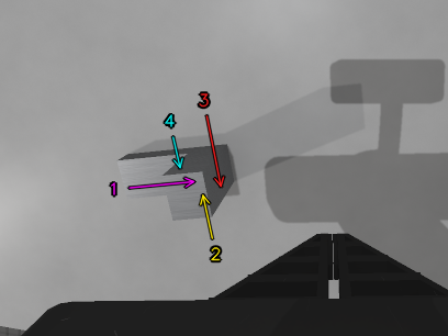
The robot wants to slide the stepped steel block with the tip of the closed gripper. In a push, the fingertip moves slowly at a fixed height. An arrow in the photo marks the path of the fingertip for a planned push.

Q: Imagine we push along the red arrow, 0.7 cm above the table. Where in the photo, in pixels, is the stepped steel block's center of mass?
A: (187, 176)

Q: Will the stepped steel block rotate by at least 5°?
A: Yes.
